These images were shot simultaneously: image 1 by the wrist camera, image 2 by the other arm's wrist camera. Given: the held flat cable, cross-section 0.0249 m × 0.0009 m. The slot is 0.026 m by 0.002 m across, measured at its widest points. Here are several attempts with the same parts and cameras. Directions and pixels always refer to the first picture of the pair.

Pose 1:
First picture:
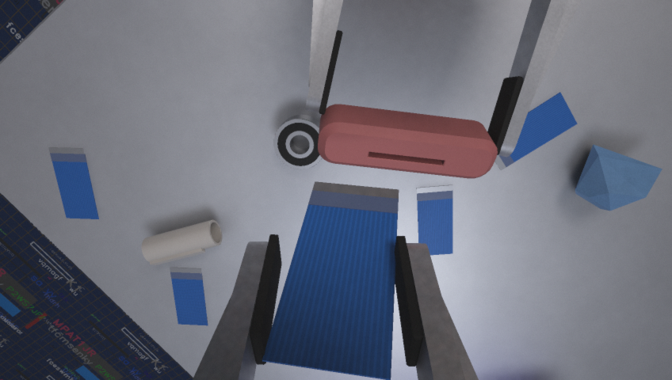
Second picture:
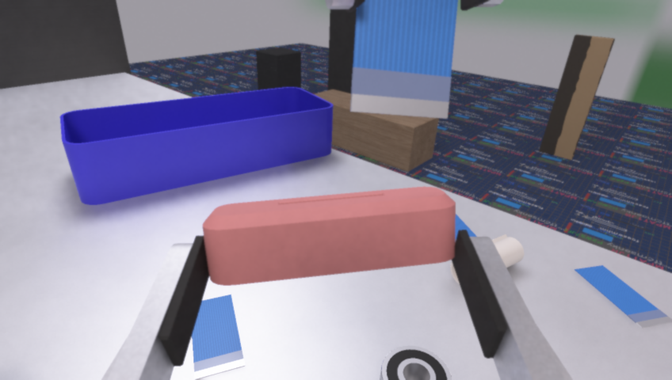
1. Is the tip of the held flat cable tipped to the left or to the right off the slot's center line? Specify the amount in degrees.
right, 8.4 deg

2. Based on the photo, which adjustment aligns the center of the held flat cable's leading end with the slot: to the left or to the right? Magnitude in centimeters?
right, 1.68 cm

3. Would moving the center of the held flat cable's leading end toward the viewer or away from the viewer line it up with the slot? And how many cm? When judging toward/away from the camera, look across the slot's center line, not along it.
away, 0.62 cm

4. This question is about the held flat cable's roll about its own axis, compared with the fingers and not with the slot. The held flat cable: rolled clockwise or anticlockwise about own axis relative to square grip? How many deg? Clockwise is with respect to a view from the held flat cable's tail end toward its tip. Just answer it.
anticlockwise, 0.2 deg

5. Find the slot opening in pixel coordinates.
(406, 159)

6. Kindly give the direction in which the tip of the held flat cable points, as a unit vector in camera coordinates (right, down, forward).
[0.15, -0.65, 0.75]

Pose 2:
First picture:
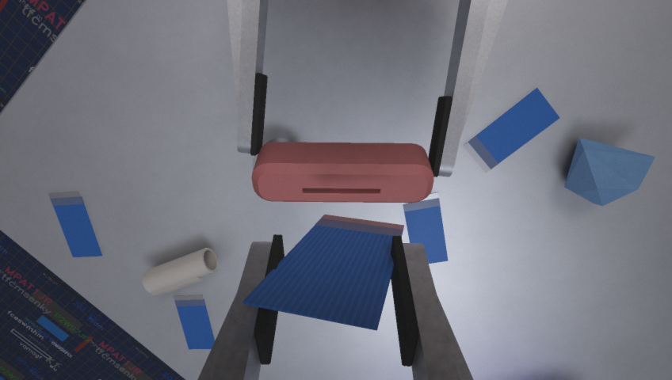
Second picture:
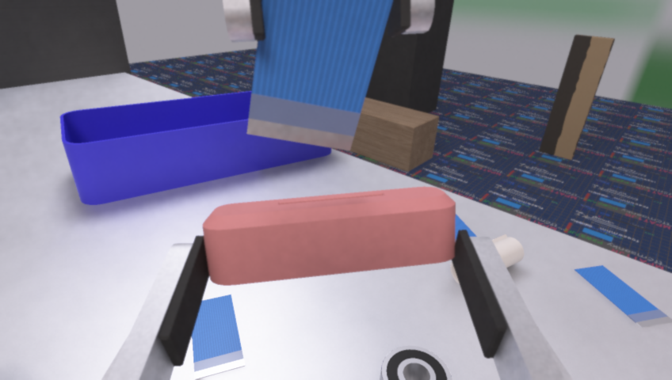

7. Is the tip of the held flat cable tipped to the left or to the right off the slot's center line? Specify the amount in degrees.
right, 12.6 deg

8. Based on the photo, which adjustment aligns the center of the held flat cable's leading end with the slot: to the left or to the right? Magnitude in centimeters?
left, 0.68 cm

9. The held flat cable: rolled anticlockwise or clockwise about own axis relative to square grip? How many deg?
clockwise, 2.9 deg

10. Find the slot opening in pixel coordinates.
(341, 191)

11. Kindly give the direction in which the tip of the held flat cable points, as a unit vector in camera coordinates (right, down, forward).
[0.25, -0.23, 0.94]

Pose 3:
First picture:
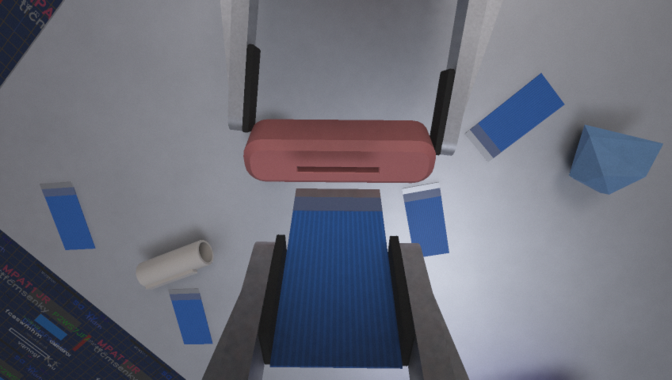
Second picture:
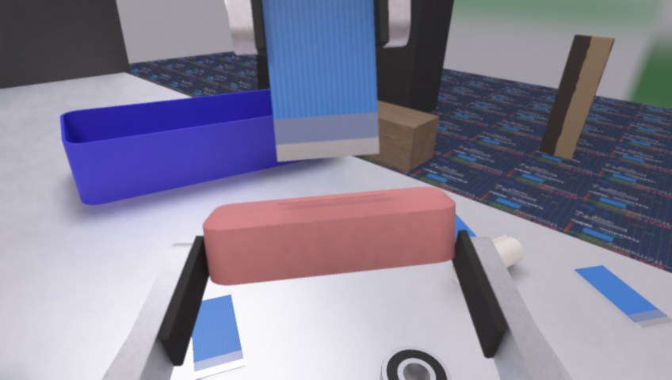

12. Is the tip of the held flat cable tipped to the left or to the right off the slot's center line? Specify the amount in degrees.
0.0 deg

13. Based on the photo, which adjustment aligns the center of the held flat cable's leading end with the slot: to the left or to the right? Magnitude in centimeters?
0.00 cm

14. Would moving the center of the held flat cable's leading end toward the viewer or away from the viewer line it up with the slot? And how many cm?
0.00 cm

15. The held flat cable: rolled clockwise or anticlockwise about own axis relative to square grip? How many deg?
0.0 deg

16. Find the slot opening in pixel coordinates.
(338, 170)

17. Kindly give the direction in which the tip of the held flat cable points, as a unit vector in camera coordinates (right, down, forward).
[0.01, -0.61, 0.79]

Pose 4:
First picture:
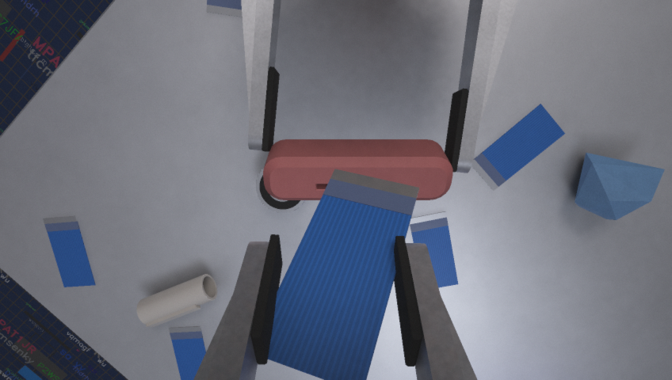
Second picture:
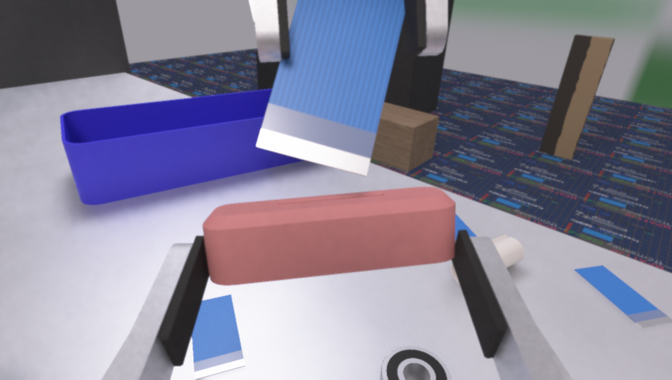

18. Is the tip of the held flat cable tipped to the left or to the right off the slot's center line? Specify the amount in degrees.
right, 22.3 deg

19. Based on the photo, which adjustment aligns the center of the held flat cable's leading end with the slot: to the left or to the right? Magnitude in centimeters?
left, 0.60 cm

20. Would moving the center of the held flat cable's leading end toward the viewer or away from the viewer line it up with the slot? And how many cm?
away, 0.84 cm

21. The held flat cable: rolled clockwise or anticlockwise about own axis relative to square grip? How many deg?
anticlockwise, 3.2 deg

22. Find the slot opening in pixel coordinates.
(356, 187)

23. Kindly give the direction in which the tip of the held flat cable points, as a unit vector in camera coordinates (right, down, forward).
[0.33, -0.73, 0.60]

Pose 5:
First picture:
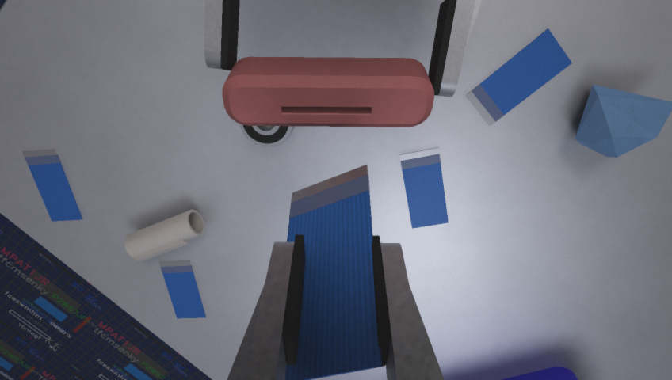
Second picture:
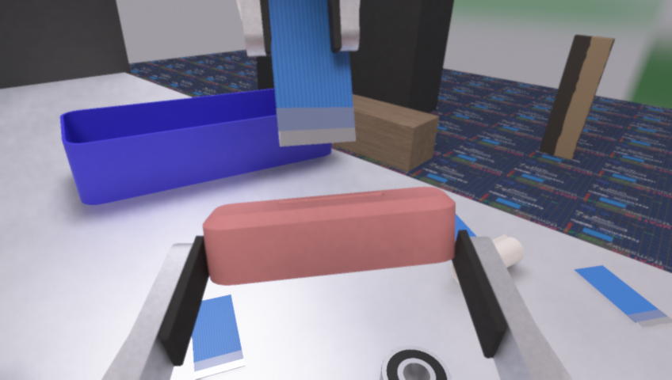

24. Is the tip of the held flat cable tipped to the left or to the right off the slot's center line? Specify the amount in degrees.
left, 0.4 deg

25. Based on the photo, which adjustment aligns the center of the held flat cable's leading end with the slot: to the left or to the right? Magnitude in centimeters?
left, 0.16 cm

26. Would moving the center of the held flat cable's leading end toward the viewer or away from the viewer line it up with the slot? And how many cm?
toward, 1.60 cm

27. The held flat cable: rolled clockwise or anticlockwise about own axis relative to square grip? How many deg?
anticlockwise, 28.5 deg

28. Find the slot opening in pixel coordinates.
(326, 110)

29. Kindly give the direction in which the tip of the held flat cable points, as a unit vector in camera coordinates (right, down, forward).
[0.01, -0.72, 0.69]

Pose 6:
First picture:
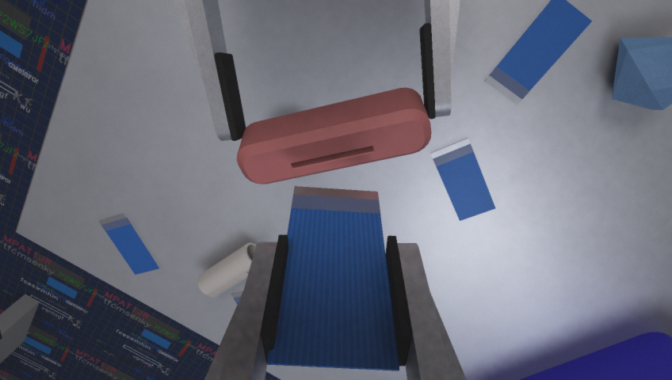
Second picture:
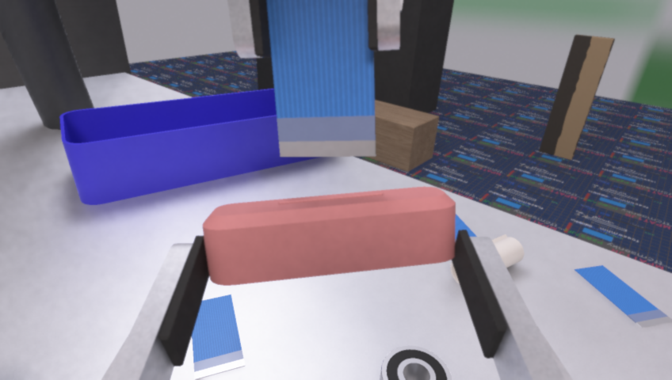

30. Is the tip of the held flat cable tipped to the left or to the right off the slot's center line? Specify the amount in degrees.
right, 1.3 deg

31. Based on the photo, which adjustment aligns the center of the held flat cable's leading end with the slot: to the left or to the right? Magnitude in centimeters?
left, 0.12 cm

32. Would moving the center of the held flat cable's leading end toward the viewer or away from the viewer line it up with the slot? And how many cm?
toward, 0.45 cm

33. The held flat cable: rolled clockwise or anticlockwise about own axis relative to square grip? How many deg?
clockwise, 4.0 deg

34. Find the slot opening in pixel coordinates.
(331, 157)

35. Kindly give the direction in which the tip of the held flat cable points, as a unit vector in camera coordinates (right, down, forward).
[0.01, -0.61, 0.79]
